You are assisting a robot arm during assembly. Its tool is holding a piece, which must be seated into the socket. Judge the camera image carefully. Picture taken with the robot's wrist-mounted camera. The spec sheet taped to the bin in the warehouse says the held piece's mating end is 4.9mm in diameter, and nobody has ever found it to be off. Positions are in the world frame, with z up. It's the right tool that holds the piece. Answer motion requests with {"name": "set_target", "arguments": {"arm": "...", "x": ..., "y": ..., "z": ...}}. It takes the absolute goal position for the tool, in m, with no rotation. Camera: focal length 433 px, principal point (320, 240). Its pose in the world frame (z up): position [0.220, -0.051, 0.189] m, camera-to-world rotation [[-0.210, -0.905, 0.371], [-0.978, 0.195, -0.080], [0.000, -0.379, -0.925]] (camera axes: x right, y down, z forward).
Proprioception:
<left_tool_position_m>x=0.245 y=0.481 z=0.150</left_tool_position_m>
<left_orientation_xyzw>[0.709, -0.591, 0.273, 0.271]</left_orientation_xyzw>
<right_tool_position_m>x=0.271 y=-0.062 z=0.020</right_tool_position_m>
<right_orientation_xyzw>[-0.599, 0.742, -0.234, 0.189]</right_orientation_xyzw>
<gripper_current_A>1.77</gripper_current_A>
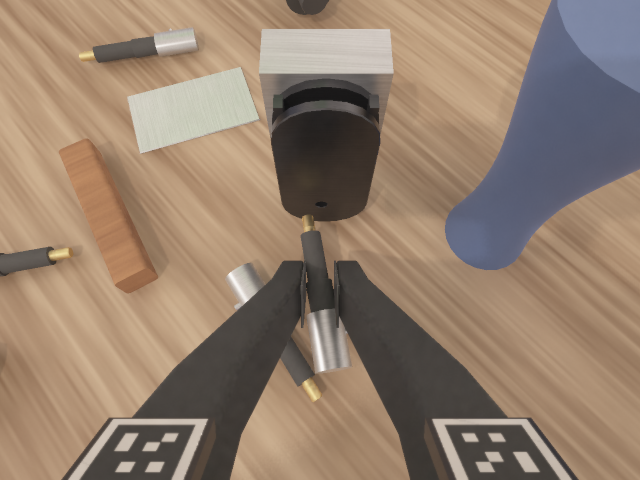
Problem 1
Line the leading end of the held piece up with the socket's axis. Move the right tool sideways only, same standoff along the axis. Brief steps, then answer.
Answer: Now at x=0.271 y=-0.062 z=0.020
Move by x=-0.001 y=-0.006 z=-0.002
x: 0.271 - 0.001 = 0.270
y: -0.062 - 0.006 = -0.068
z: 0.020 - 0.002 = 0.018
Final answer: {"name": "set_target", "arguments": {"arm": "right", "x": 0.270, "y": -0.068, "z": 0.018}}
